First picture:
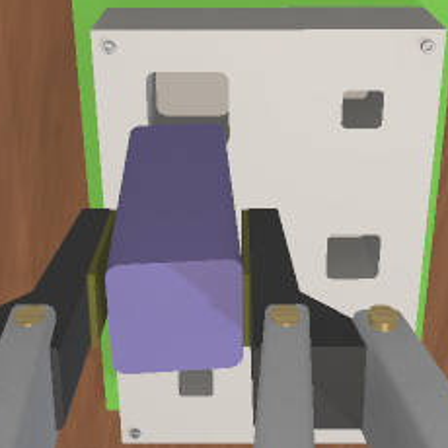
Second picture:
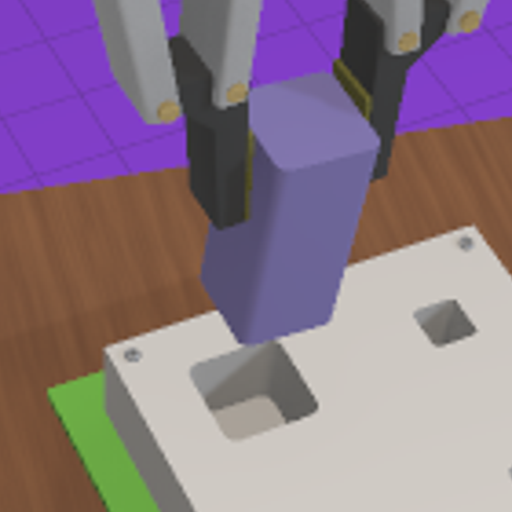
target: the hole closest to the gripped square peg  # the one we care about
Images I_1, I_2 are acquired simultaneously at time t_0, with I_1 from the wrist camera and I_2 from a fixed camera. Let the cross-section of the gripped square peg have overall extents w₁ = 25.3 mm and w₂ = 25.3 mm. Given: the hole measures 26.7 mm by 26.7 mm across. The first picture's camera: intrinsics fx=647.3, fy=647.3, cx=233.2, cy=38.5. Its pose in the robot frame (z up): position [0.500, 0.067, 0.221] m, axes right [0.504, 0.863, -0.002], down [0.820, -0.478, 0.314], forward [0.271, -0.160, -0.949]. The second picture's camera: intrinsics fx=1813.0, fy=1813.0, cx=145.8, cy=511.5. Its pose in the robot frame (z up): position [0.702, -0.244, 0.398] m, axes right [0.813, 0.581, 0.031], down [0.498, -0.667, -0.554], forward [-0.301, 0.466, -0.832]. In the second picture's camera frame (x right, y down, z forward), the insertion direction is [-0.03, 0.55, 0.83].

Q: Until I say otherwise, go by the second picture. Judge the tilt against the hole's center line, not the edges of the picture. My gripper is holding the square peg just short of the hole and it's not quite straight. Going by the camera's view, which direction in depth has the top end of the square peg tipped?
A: Away from the camera
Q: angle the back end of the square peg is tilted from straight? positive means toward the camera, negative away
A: -2°
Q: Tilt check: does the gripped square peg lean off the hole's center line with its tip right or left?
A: left
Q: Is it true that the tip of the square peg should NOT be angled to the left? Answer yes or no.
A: yes
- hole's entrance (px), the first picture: x=188, y=110
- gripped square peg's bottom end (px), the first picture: x=178, y=166
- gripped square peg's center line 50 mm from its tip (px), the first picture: x=176, y=293
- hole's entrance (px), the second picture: x=253, y=389
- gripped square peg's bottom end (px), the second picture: x=265, y=297
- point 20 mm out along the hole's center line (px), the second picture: x=259, y=339
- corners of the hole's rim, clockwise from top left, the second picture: x=184, y=367, x=276, y=336, x=323, y=411, x=229, y=444
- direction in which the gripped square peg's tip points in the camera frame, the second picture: [-0.10, 0.57, 0.81]
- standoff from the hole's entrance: 36.2 mm
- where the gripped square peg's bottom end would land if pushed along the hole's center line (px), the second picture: x=253, y=389
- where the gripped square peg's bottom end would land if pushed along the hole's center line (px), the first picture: x=187, y=110
